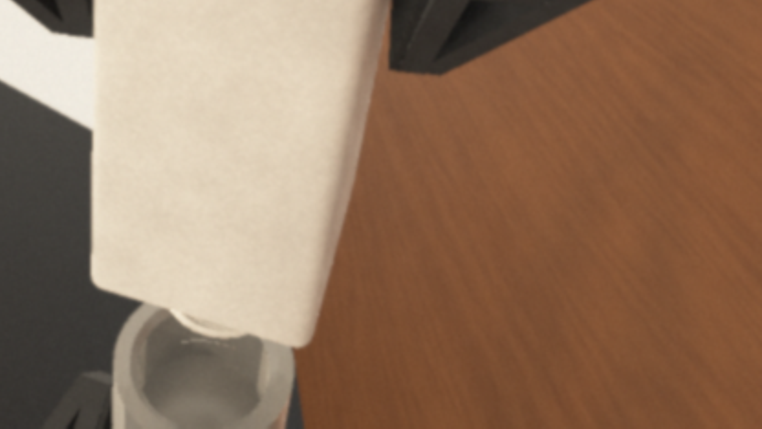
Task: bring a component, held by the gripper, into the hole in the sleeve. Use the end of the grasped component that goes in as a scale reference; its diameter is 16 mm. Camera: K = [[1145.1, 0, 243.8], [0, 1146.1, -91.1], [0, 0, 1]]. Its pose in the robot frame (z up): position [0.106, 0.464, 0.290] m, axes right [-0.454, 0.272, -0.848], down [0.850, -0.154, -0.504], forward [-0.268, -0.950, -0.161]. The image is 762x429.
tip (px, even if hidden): (222, 286)
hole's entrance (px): (204, 361)
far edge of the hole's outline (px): (210, 303)
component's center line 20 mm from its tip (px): (233, 187)
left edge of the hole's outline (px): (138, 354)
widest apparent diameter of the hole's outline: 132 px
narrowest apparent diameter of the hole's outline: 121 px
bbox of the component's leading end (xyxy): [166, 239, 277, 336]
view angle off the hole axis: 31°
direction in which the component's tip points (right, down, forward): [-0.08, 0.79, 0.61]
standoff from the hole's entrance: 10 mm
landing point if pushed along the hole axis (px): (217, 327)
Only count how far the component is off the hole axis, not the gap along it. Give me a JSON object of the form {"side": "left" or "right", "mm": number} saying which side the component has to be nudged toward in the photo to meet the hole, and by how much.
{"side": "left", "mm": 1}
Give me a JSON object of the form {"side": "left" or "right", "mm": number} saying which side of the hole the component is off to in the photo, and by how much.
{"side": "right", "mm": 1}
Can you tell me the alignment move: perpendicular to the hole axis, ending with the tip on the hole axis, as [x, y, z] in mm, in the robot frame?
[4.4, 3.0, 0.6]
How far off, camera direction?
5 mm too far from the camera.
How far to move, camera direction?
5 mm toward the camera.
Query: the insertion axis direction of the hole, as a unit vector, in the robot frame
[0.54, -0.72, -0.43]
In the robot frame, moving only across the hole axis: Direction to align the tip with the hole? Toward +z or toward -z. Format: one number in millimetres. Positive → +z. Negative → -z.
+1
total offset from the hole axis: 5 mm
